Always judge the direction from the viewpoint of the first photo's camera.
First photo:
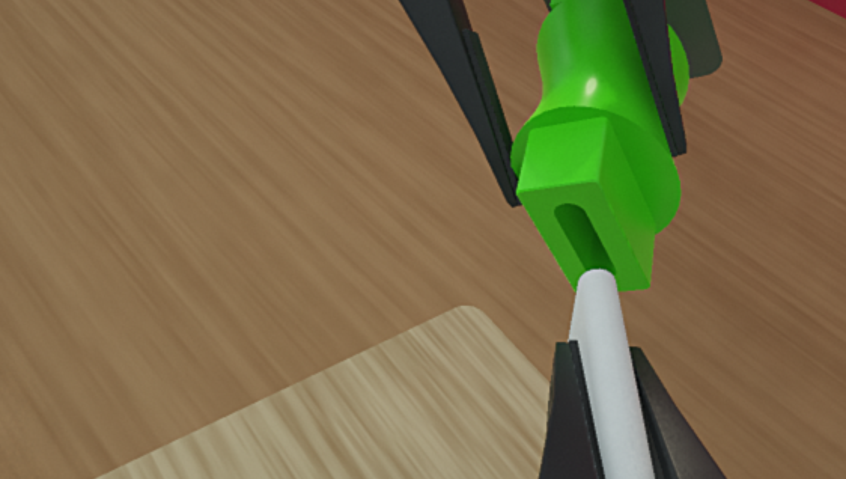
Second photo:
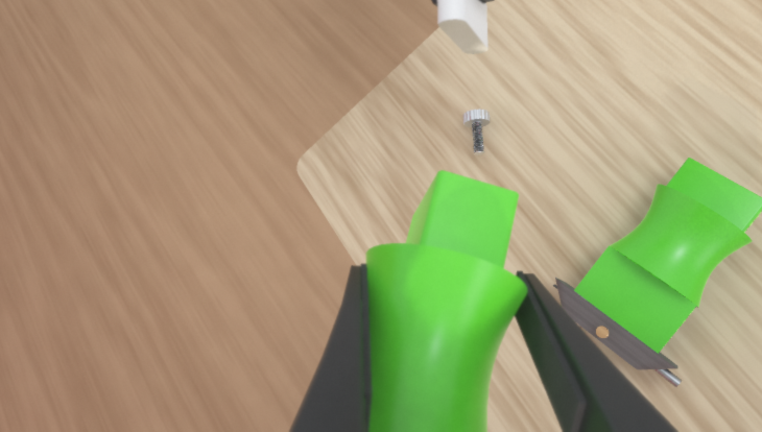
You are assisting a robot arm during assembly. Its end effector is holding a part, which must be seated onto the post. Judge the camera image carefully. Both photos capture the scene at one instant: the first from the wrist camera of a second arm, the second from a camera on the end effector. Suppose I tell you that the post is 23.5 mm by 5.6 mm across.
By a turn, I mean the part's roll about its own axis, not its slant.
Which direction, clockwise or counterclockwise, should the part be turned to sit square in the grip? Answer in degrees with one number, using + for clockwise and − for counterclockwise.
1.2
